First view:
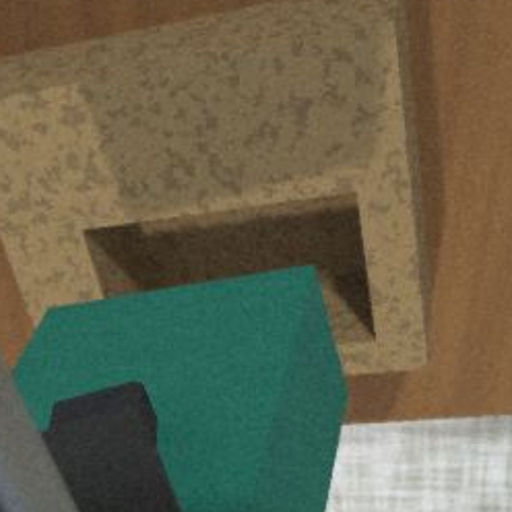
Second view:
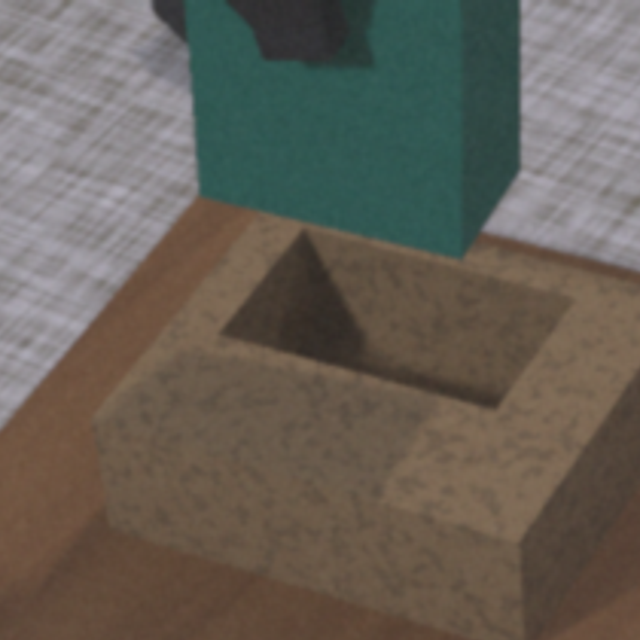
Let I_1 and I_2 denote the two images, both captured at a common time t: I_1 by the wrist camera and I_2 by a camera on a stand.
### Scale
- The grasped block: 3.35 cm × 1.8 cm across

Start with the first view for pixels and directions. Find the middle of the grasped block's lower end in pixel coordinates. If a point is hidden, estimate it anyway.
(197,347)

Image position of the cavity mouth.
(229,286)

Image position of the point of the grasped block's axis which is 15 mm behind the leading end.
(167,427)

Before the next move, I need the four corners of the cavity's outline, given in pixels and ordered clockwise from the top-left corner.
(81,230), (356,191), (376,341), (124,364)

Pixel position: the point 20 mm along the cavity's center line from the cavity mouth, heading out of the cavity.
(203,366)

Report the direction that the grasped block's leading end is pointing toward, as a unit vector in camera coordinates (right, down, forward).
[0.25, -0.69, 0.68]

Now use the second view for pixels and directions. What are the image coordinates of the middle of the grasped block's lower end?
(359,187)

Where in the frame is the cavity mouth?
(396,316)

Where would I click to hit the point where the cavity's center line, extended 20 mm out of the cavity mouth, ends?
(384,185)

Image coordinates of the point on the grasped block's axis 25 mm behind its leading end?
(354,6)

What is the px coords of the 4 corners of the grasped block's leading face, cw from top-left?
(263,118), (514,177), (460,260), (204,198)

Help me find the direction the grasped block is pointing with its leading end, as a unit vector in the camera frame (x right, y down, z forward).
[0.03, 0.68, 0.73]

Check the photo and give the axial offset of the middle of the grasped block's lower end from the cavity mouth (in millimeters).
22.5 mm

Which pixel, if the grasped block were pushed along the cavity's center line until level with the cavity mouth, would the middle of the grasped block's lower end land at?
(374,336)

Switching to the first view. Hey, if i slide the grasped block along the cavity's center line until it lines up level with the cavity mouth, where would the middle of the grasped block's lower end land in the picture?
(228,256)

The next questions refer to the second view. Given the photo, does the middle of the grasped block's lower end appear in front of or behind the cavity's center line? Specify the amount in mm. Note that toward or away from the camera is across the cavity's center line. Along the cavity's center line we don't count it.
in front, 3.5 mm

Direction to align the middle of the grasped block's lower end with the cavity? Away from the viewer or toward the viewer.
away

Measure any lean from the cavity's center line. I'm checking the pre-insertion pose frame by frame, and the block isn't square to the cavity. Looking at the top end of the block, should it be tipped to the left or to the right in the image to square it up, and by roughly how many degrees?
To the left, about 3°

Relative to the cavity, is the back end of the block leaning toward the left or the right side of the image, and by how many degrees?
Toward the right side, 3 degrees

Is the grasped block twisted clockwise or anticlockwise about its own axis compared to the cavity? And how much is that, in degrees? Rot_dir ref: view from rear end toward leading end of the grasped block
anticlockwise, 4 deg

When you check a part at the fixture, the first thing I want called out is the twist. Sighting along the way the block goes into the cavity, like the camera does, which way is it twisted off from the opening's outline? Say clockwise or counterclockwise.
counterclockwise

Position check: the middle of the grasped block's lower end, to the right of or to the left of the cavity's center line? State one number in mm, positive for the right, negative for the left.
-3.0

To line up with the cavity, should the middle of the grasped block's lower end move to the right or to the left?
right

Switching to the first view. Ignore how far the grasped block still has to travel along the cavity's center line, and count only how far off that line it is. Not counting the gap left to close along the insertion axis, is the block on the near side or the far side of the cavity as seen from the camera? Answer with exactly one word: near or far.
near
